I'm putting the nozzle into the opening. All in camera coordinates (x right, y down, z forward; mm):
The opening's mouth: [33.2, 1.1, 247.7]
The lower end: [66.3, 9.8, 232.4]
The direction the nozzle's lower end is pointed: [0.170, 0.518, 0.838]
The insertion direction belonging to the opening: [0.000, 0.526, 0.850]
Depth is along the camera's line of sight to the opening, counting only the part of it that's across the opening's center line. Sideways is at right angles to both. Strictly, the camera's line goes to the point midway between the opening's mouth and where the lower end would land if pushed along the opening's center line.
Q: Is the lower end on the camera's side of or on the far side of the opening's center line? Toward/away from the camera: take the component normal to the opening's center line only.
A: camera's side

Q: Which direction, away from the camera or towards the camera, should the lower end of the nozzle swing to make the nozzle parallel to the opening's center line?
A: towards

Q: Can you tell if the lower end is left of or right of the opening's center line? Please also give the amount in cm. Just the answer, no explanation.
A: right, 3.65 cm

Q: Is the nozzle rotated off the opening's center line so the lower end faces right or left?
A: right
